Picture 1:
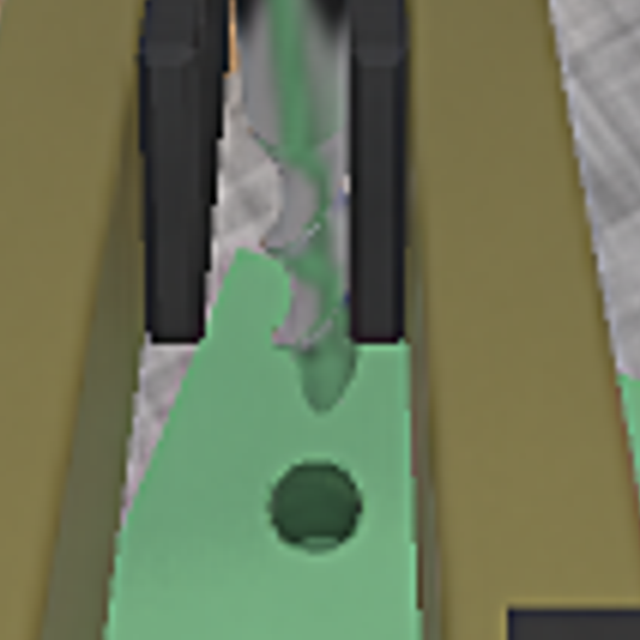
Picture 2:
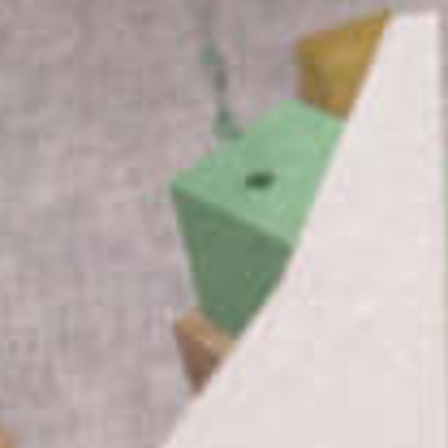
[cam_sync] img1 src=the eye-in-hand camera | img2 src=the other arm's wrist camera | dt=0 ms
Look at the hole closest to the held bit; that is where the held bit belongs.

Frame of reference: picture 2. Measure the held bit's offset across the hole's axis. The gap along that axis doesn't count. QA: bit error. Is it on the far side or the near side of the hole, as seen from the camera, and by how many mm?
Far side, 2.7 mm
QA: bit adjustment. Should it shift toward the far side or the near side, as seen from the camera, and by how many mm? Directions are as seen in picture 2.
Near side, 2.7 mm
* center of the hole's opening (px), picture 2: x=258, y=179
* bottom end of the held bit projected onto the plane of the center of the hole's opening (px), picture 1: x=321, y=424
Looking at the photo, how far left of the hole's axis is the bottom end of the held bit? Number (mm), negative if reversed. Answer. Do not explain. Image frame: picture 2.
4.0
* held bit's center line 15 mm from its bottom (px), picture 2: x=213, y=64
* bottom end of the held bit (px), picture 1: x=318, y=374
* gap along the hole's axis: 8.3 mm
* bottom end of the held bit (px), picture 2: x=227, y=137
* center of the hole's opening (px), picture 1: x=315, y=503
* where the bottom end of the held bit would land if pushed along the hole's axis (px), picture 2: x=235, y=174
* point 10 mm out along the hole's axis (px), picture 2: x=250, y=133
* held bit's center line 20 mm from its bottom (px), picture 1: x=306, y=225
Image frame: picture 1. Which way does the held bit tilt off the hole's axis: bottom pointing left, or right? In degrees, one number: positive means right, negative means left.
0.4
